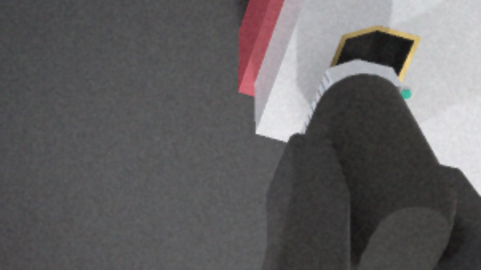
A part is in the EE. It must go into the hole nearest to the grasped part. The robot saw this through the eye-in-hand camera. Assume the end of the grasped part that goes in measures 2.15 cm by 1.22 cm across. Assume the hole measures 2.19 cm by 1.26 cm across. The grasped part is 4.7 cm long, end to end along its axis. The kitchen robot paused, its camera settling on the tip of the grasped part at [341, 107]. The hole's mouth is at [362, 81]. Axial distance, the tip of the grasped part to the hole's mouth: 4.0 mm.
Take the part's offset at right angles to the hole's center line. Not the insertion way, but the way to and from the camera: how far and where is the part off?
2.6 mm too far from the camera
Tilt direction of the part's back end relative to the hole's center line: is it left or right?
right
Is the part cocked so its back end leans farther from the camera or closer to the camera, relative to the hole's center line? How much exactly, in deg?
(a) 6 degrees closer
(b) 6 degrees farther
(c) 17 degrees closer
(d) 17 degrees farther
b
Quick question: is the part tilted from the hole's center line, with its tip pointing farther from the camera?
no
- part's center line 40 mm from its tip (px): [391, 223]
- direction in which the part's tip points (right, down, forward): [0.01, -0.56, 0.83]
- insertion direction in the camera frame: [0.13, -0.51, 0.85]
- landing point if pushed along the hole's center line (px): [339, 99]
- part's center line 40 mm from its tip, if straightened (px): [363, 210]
